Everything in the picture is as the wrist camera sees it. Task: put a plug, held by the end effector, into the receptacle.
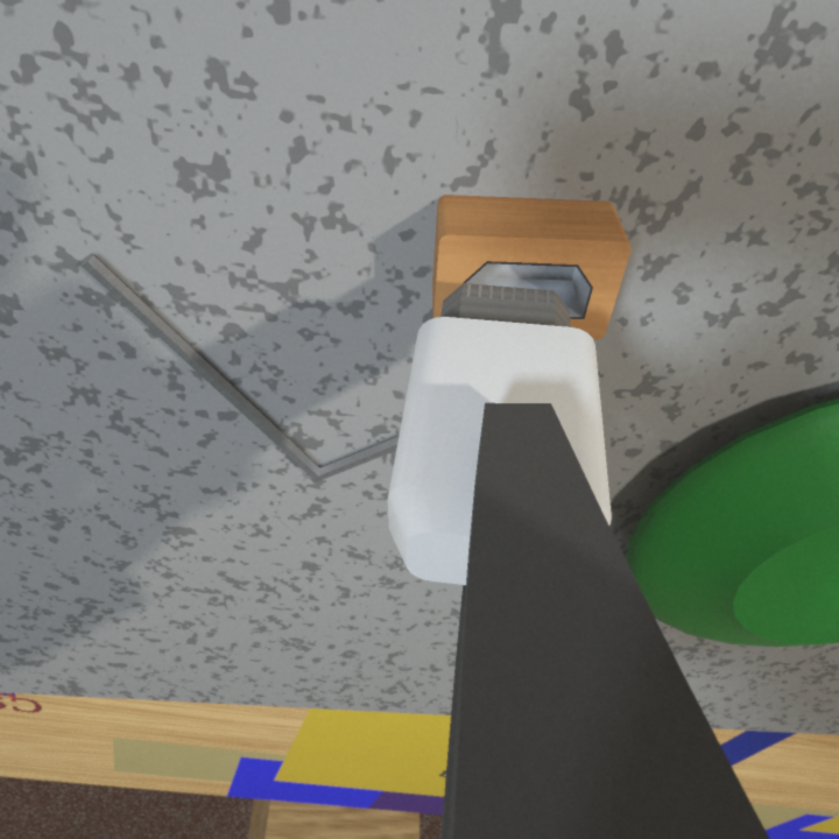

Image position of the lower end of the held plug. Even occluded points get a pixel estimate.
(505, 309)

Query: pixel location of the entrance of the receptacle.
(527, 290)

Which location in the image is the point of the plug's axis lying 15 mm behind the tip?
(502, 365)

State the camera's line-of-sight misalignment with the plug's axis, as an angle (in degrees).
38

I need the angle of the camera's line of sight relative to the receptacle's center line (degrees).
35

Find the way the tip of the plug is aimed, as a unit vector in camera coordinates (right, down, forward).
[0.12, -0.74, 0.66]

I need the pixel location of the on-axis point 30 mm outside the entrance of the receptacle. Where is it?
(549, 400)

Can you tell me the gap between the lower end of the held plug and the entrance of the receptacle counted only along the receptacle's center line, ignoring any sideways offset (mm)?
6.2

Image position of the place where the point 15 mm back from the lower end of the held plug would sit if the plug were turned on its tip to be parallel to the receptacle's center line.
(513, 362)

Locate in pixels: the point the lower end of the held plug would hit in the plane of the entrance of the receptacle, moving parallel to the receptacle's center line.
(502, 289)

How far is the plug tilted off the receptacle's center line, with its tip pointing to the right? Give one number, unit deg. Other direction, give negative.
7

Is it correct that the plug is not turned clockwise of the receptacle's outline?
Yes

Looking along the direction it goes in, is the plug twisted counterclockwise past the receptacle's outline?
Yes.

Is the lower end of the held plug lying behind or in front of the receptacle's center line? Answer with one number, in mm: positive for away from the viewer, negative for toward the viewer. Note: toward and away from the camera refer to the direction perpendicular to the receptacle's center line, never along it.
-1.4

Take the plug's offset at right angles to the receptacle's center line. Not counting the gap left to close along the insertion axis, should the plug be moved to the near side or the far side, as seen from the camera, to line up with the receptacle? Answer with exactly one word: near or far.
far

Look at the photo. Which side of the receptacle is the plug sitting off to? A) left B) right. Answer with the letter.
A

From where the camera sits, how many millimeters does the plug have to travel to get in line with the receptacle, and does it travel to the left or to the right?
4.5 mm, to the right

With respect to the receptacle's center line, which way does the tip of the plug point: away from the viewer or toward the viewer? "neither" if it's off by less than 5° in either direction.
neither

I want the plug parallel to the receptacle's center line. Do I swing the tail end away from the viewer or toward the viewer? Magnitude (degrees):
1° toward
